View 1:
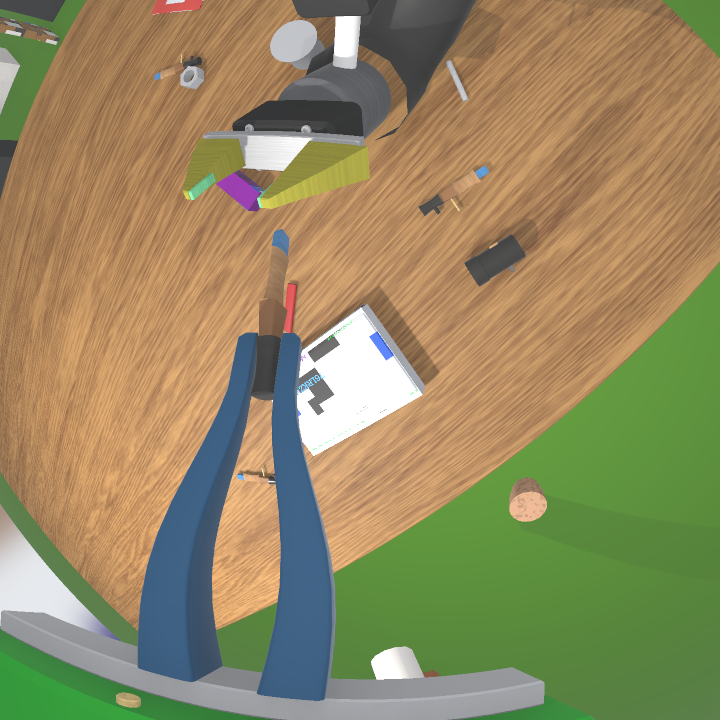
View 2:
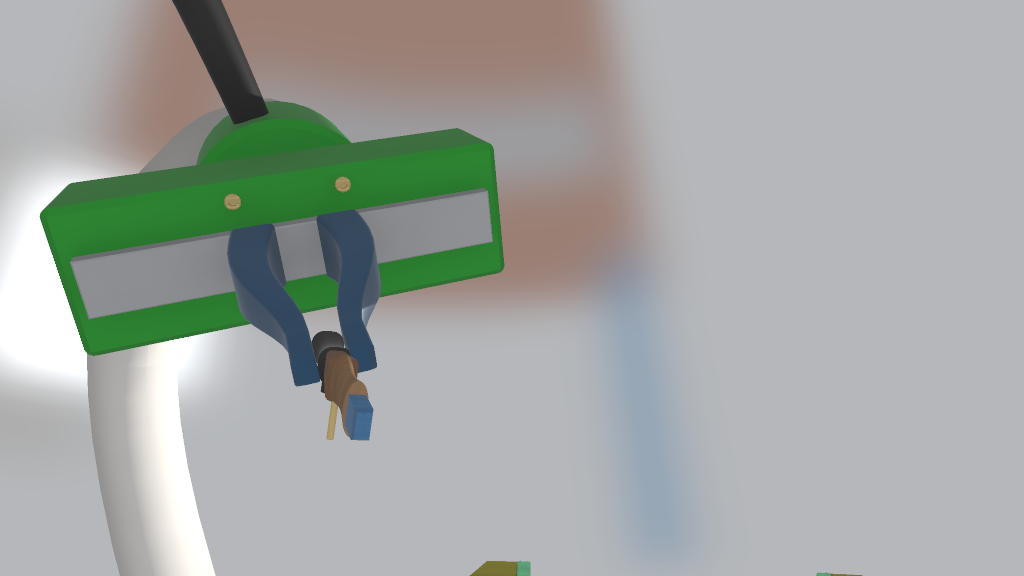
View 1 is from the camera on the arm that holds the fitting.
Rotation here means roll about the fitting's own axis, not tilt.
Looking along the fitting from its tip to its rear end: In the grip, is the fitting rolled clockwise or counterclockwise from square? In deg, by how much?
Clockwise, 18°
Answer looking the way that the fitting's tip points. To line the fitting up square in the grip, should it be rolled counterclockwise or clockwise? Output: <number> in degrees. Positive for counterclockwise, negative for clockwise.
-18
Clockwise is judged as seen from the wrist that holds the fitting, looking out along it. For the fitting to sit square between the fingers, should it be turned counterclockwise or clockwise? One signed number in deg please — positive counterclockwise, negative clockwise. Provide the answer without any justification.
-18
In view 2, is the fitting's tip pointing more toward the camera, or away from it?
Toward
